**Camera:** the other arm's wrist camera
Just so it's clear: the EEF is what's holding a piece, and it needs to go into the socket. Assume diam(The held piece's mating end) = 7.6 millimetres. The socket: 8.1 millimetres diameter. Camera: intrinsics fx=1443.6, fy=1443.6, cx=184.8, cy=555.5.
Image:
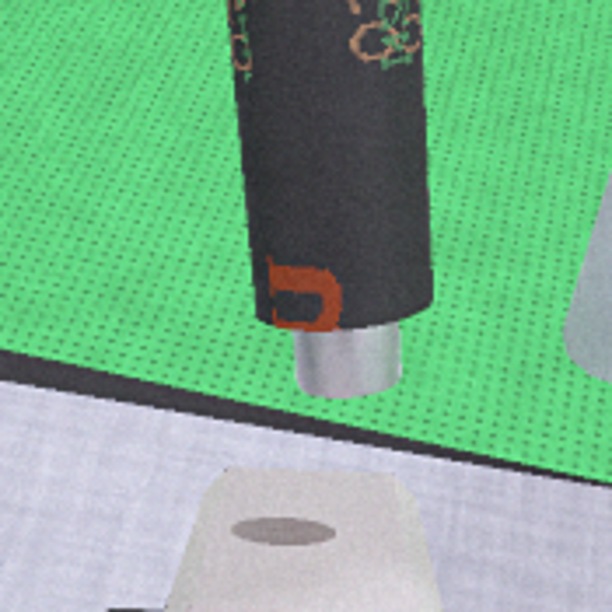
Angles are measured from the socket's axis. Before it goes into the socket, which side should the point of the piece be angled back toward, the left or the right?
It should be angled back toward the left.
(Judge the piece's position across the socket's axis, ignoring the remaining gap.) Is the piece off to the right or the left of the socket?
It's off to the right.
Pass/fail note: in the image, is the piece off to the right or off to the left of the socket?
Off to the right
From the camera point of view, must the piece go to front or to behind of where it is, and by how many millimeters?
To behind, 2 mm
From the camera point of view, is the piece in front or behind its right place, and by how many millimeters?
In front, 2 mm
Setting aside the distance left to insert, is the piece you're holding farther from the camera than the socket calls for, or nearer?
Nearer
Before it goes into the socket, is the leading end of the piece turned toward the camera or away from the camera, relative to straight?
away
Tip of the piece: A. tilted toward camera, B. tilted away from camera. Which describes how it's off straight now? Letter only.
B
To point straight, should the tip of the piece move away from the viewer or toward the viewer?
toward
